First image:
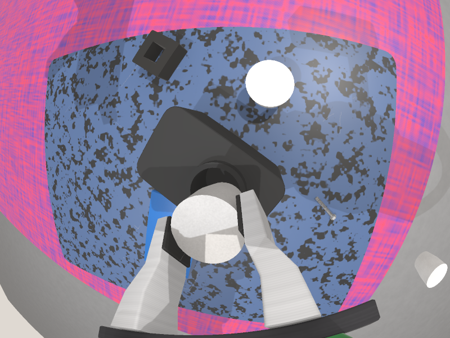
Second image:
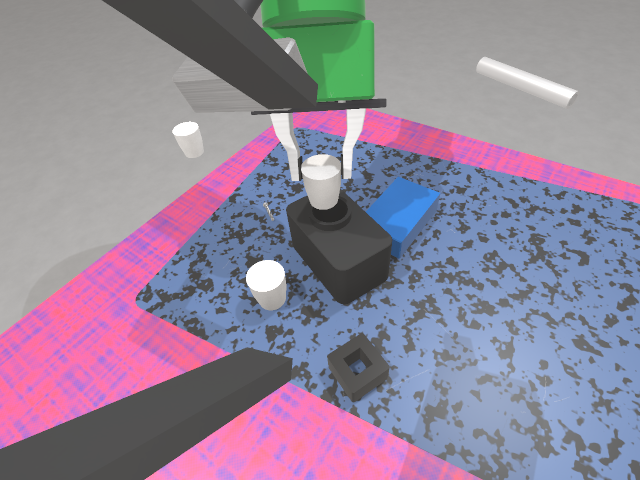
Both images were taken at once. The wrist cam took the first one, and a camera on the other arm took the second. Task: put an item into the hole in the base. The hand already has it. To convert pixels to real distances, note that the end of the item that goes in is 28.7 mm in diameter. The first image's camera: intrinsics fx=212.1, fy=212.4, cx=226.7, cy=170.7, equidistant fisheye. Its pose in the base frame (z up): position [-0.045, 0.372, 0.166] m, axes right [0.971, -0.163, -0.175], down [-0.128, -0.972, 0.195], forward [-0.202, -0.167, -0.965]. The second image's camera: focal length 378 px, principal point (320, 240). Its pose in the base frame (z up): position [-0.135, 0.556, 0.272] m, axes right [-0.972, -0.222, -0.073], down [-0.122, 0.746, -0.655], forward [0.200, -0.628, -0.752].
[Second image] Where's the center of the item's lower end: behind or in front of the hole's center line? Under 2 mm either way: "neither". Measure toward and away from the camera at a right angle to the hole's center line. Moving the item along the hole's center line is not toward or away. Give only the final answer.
Behind

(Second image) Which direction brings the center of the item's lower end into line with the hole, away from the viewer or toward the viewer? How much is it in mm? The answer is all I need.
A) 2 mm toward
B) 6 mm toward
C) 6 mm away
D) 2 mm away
B

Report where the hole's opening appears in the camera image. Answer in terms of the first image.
(214, 193)

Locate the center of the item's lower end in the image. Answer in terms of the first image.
(223, 203)

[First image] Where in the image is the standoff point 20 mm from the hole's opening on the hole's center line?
(205, 205)

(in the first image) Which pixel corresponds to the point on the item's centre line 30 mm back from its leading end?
(209, 227)

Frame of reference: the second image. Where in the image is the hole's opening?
(329, 209)

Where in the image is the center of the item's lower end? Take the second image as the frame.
(323, 199)

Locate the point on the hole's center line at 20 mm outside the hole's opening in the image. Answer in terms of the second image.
(328, 191)

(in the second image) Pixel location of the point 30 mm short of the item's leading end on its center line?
(321, 170)

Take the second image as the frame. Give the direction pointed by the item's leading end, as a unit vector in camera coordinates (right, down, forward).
[0.07, 0.65, 0.75]

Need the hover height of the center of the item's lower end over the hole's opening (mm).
6 mm

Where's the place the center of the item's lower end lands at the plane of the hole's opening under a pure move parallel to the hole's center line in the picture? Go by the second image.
(324, 205)

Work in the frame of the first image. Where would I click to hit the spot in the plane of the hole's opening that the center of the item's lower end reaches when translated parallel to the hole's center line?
(225, 199)
